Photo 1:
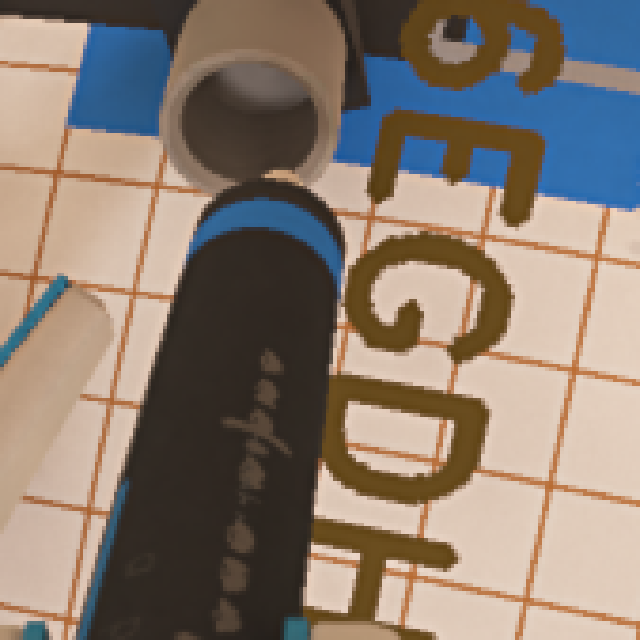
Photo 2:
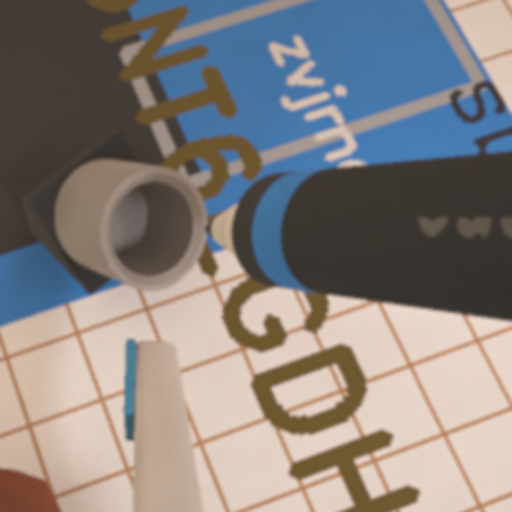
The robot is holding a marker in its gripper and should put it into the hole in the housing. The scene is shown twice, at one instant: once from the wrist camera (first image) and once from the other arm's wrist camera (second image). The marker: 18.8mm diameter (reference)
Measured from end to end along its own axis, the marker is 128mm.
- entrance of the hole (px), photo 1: [248, 130]
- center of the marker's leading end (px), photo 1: [285, 171]
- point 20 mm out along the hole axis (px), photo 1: [235, 204]
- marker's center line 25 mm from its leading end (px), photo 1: [268, 249]
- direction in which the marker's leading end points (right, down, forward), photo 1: [0.01, -0.67, 0.74]
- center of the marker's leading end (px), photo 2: [208, 228]
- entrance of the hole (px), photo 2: [156, 230]
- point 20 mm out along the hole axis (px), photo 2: [208, 246]
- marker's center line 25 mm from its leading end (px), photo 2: [280, 230]
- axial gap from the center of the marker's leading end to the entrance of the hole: 10.9 mm
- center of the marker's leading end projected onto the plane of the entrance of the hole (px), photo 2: [180, 221]
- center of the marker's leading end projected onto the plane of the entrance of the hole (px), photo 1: [291, 131]

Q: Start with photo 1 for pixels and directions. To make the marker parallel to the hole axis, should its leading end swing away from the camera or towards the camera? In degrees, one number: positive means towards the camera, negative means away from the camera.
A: 8
